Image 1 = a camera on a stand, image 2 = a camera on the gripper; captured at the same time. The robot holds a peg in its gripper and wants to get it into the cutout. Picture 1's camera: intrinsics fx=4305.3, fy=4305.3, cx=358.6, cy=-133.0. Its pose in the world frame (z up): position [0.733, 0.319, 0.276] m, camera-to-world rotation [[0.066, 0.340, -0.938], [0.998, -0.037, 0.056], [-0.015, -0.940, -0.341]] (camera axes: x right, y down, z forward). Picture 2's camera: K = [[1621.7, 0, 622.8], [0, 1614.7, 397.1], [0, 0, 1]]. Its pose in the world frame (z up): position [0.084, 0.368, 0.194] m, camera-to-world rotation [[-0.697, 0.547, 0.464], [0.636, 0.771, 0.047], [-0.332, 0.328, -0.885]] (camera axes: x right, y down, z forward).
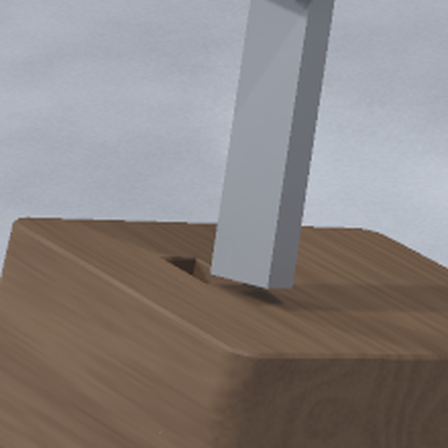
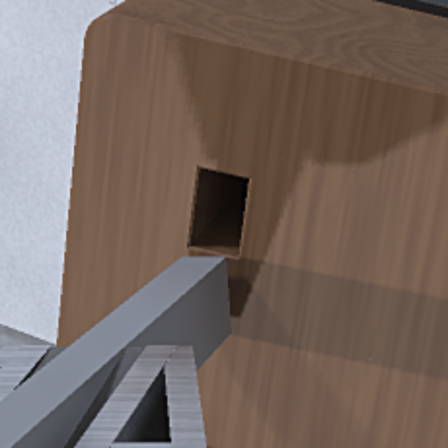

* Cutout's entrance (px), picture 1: (201, 270)
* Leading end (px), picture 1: (251, 280)
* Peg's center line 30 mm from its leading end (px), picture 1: (283, 60)
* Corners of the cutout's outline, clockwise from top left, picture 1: (160, 257), (196, 258), (241, 283), (206, 282)
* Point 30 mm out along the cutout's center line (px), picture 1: (250, 59)
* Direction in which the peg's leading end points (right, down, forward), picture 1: [-0.15, 0.99, 0.04]
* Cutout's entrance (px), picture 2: (218, 213)
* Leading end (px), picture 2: (206, 295)
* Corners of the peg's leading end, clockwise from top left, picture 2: (181, 256), (226, 256), (231, 332), (188, 332)
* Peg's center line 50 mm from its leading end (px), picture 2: (80, 413)
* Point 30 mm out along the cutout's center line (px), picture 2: (145, 299)
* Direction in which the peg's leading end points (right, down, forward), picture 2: [0.00, -0.29, 0.96]
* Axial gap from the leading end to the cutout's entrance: 2 mm
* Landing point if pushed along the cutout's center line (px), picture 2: (211, 289)
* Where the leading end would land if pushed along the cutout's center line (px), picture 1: (247, 295)
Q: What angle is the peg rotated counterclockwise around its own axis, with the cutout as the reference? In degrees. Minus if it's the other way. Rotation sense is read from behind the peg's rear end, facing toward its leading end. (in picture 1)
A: +13
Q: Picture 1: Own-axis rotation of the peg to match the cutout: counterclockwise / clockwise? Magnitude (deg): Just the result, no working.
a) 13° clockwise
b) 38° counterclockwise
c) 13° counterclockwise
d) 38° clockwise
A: a
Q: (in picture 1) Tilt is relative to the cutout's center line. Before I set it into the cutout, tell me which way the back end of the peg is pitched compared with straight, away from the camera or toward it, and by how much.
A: Away from the camera by 6°
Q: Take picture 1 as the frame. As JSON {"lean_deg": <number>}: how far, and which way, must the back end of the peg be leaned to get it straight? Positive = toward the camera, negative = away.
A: {"lean_deg": 6}
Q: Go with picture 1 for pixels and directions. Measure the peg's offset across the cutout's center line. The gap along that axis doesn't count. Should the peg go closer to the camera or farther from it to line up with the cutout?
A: Farther
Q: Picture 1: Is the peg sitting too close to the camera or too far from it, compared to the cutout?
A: Too close
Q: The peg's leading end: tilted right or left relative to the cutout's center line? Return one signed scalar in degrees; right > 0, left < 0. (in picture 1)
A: +5
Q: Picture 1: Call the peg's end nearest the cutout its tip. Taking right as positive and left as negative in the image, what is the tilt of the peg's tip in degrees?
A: 5°
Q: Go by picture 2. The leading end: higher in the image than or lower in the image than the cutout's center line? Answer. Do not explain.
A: Lower
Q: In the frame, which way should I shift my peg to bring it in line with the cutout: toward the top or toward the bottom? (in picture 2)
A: top
